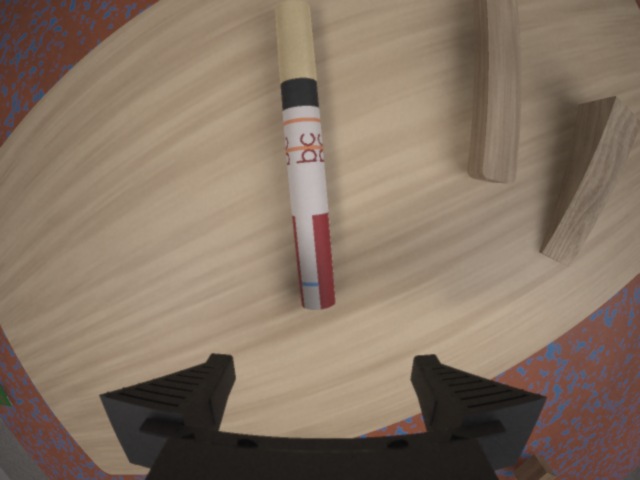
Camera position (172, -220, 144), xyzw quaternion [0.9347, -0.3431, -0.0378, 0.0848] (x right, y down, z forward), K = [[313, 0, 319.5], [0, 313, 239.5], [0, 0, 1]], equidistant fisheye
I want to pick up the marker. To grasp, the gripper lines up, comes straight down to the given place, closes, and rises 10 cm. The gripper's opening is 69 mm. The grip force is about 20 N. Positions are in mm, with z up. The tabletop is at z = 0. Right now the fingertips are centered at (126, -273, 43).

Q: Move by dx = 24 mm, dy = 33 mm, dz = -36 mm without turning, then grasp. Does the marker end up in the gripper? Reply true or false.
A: true

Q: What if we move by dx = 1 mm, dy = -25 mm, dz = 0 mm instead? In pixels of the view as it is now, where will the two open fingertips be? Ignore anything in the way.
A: (281, 405) and (443, 399)
